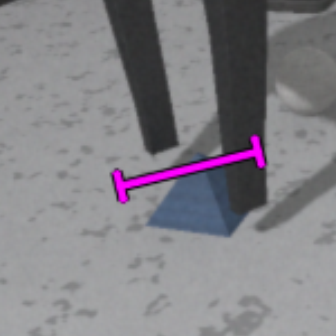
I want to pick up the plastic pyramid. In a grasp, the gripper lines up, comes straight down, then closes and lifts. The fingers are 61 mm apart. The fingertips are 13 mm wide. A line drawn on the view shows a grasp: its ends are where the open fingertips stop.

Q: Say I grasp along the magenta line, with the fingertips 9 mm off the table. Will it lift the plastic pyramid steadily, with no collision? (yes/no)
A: no
